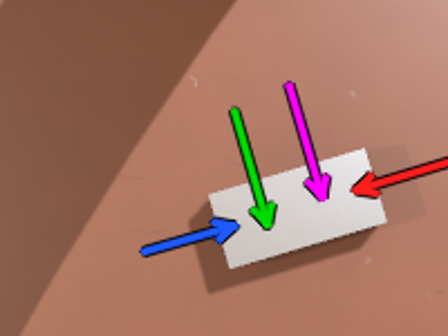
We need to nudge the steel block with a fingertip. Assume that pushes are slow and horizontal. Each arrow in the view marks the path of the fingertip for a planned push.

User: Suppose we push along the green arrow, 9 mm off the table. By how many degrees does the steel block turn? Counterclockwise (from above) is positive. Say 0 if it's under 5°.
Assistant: 36
